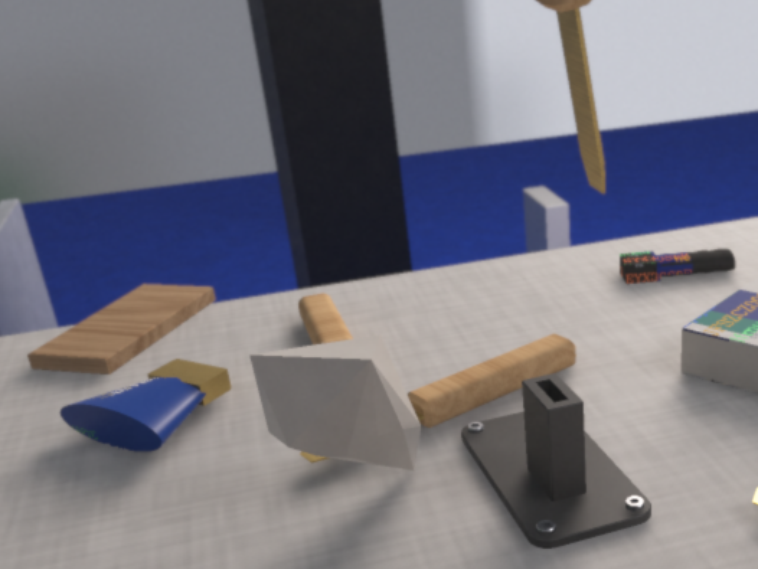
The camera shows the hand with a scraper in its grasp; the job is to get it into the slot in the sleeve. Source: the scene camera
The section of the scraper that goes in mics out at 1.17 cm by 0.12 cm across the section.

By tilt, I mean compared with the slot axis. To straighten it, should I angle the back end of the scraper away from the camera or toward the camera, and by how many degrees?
Away from the camera, 7.1 degrees
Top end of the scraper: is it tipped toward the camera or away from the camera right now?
toward
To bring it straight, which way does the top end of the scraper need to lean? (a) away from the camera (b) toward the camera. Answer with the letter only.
a
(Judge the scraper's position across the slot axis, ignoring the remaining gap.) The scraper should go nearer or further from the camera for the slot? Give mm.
Further, 19.8 mm.
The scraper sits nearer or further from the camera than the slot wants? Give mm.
Nearer, 19.8 mm.
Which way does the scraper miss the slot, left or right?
right
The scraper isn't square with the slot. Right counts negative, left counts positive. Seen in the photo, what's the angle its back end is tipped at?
7.9°
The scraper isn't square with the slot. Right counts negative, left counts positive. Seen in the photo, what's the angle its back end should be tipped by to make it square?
-7.9°
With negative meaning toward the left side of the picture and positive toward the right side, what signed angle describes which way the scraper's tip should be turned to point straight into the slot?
-7.9°
